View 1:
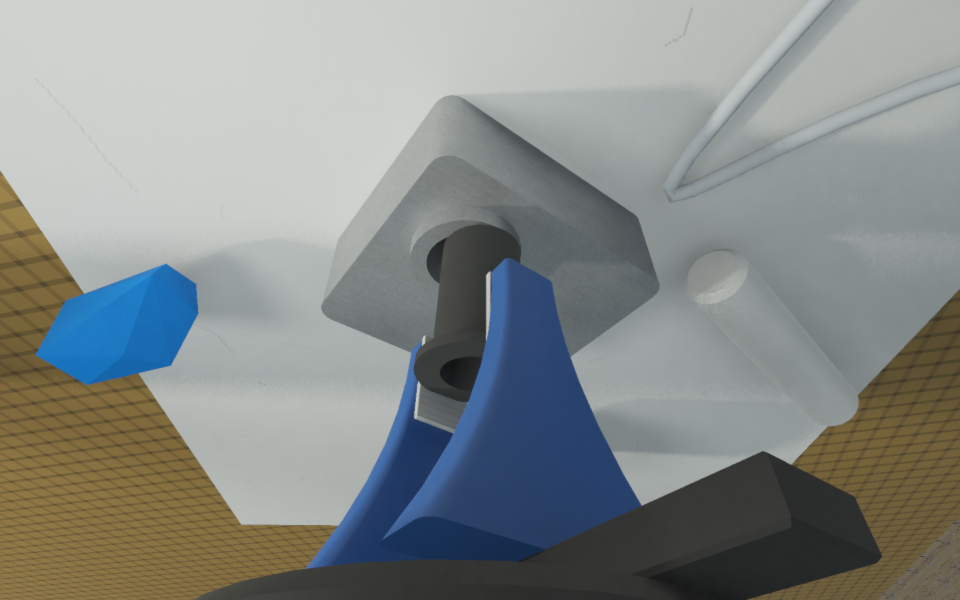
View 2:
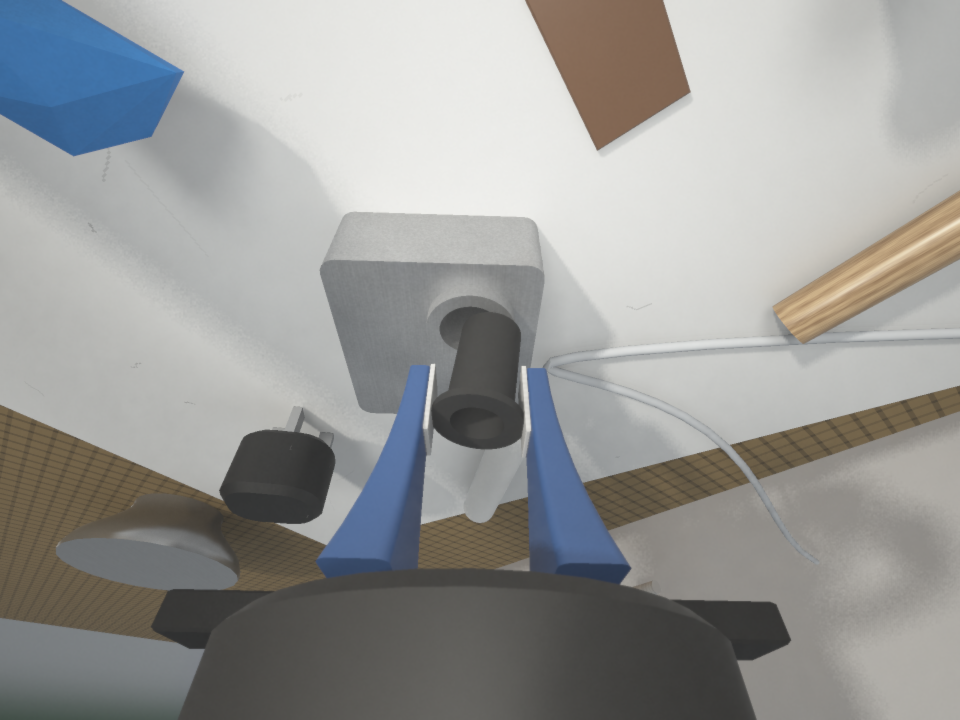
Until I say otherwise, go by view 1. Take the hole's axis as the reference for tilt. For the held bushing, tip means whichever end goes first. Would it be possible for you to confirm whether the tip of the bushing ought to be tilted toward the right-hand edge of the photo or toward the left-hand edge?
It ought to be tilted toward the left-hand edge.
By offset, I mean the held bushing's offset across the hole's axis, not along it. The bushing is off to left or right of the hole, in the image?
Right
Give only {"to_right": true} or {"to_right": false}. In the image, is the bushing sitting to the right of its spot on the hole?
{"to_right": true}
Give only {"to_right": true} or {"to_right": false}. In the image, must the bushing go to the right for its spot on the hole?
{"to_right": false}
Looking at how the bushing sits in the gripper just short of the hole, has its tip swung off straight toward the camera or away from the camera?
Its tip has swung 5.9° toward the camera.
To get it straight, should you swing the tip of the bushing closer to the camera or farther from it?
farther
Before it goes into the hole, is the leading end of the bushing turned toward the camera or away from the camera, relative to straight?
toward
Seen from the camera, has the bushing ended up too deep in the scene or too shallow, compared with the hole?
Too shallow
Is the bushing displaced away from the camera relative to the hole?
No
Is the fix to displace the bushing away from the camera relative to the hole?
Yes
